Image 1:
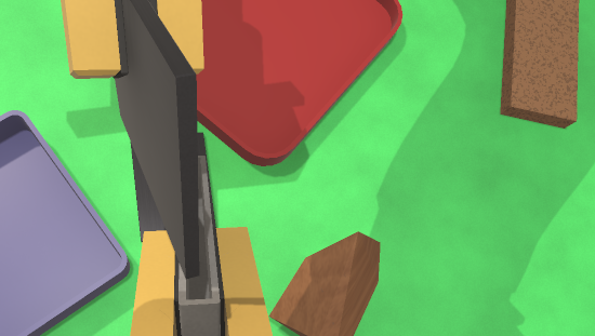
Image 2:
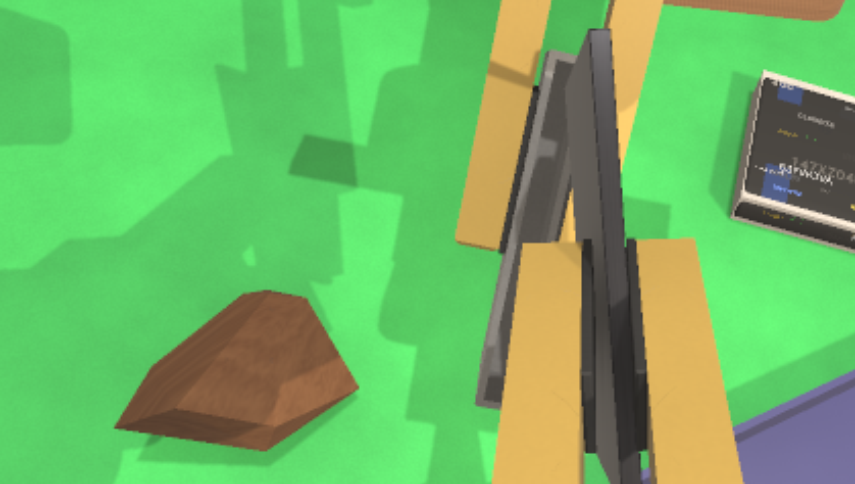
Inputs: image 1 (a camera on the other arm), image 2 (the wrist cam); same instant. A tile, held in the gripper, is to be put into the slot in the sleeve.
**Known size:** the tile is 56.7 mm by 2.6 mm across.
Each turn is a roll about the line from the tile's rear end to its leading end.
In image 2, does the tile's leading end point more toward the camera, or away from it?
Away
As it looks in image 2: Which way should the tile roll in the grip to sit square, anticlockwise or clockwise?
Clockwise
